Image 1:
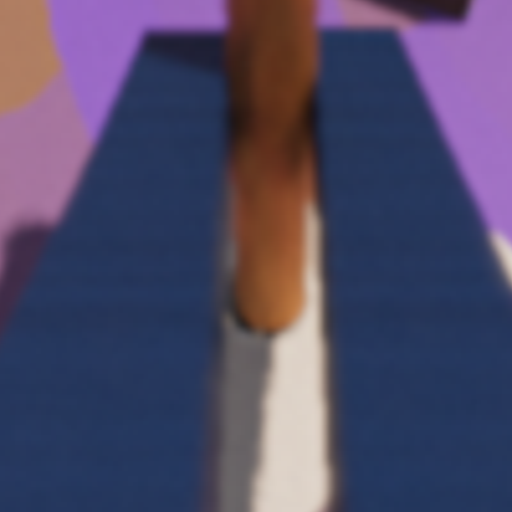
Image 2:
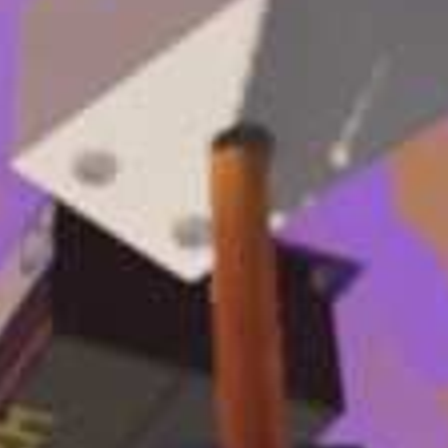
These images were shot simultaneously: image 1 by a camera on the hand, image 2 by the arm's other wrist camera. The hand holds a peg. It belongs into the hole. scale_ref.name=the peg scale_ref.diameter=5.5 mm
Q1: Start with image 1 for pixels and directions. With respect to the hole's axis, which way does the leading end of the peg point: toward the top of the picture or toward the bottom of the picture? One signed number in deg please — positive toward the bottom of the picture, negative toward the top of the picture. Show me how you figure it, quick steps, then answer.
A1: Leading end at (272, 296)
50 mm back along its center line: (271, 10)
If it were straight, that would be at (268, 126)
The difference has a component of 119.3 px toward the top of the picture
At about 17.04 px/mm, that's 119.3 / 17.04 = 7.0 mm
Its back end leans asin(7.0 / 50) = 8° that way, so its leading end points toward the bottom of the picture
Final answer: 8
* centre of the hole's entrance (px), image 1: (264, 299)
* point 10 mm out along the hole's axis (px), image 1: (263, 273)
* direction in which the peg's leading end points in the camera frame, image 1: [-0.01, 0.51, 0.86]
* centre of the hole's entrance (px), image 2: (242, 149)
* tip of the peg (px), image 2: (237, 164)
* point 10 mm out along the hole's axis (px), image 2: (249, 236)
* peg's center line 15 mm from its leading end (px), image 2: (245, 315)
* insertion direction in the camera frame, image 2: [0.00, -0.63, 0.78]
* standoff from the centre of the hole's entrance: 2.1 mm
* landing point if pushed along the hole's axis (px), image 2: (235, 147)
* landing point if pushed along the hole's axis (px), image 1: (272, 301)
